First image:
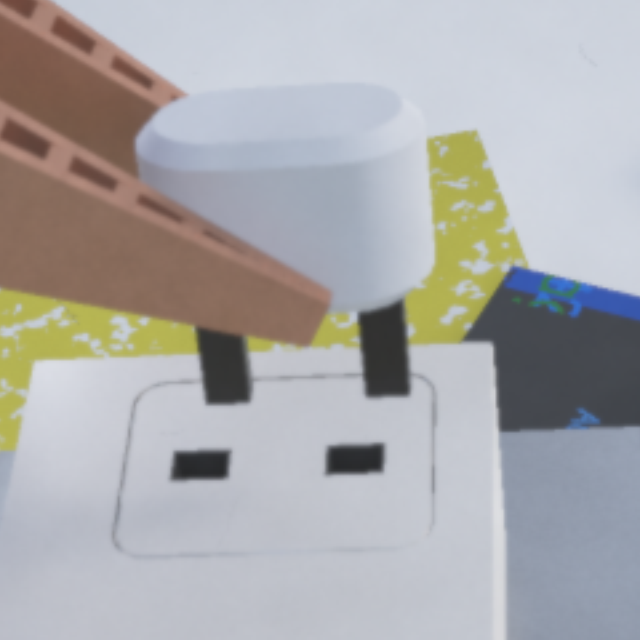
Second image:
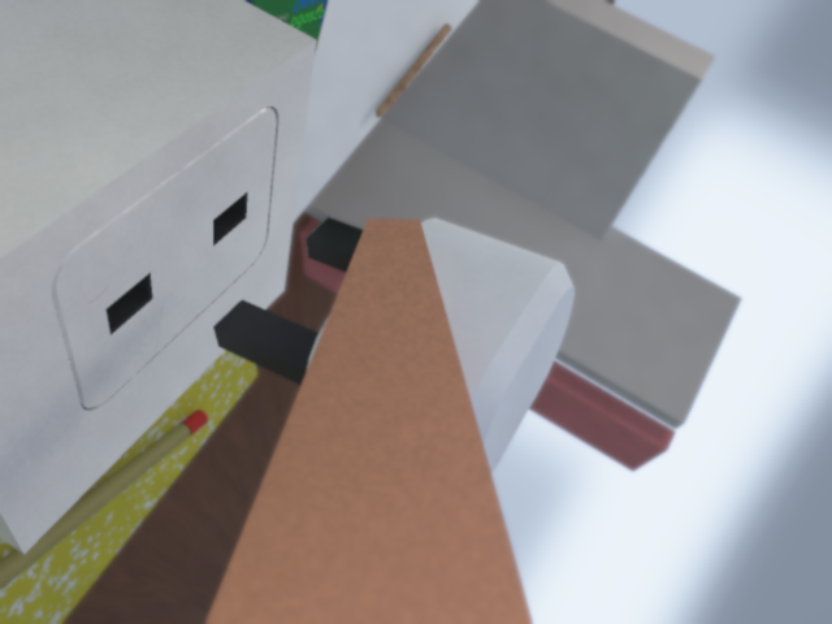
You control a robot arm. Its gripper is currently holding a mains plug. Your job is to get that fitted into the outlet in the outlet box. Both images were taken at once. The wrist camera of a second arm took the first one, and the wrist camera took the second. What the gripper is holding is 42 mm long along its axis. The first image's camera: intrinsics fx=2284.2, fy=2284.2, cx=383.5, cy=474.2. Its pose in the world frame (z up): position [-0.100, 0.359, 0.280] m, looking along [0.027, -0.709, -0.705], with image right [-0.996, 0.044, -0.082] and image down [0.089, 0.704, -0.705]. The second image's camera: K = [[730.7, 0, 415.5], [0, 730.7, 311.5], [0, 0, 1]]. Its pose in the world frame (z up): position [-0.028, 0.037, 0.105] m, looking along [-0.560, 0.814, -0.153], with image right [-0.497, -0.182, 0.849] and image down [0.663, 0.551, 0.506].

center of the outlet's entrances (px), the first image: (277, 462)
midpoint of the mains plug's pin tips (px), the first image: (309, 395)
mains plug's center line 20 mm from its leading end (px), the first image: (294, 265)
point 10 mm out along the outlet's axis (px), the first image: (269, 410)
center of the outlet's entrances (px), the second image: (183, 258)
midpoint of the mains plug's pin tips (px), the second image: (274, 276)
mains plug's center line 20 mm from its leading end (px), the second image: (387, 323)
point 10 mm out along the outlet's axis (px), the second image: (237, 292)
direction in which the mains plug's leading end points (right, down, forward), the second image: [-0.87, -0.36, 0.33]
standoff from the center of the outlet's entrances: 12.3 mm
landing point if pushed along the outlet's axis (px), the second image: (209, 236)
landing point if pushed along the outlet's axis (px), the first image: (318, 459)
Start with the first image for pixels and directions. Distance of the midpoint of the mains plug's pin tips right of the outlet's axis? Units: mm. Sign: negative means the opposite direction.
+5.7
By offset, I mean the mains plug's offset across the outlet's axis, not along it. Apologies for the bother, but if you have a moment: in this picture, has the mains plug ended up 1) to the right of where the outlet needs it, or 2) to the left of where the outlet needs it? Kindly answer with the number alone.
1
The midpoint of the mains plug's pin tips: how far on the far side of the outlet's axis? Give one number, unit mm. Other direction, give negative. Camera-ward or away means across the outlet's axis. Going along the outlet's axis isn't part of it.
-0.8
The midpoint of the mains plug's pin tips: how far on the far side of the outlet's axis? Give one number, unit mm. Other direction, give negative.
-0.8
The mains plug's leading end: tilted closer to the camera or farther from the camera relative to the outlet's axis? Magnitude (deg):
14° closer
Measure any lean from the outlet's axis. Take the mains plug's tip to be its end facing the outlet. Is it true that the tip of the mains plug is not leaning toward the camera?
No
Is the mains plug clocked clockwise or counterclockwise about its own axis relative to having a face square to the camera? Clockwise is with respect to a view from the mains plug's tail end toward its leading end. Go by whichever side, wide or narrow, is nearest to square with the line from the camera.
clockwise
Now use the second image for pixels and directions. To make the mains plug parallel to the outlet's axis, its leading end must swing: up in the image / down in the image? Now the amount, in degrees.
7° up
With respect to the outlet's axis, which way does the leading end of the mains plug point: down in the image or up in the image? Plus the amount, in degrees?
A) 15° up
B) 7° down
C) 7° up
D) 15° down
B
